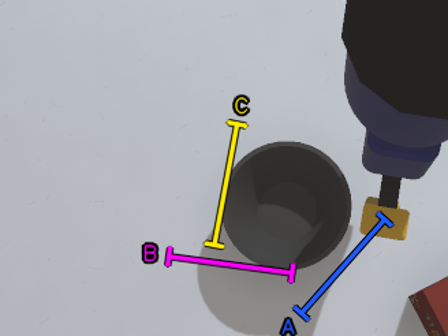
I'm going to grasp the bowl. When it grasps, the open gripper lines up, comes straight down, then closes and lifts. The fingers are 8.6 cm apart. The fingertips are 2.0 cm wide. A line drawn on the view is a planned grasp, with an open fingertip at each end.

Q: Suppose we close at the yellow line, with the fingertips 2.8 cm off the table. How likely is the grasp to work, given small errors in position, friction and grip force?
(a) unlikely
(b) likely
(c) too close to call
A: a
